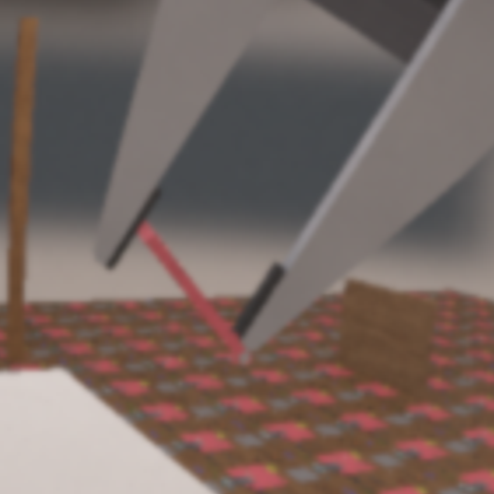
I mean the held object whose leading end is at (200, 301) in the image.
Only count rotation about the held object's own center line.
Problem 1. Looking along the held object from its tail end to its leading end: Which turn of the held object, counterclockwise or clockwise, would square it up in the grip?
clockwise

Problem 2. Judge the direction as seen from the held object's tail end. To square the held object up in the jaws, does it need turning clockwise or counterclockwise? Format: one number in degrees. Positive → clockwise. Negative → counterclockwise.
20

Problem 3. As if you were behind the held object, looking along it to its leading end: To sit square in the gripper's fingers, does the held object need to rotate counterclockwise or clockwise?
clockwise

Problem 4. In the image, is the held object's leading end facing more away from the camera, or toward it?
toward
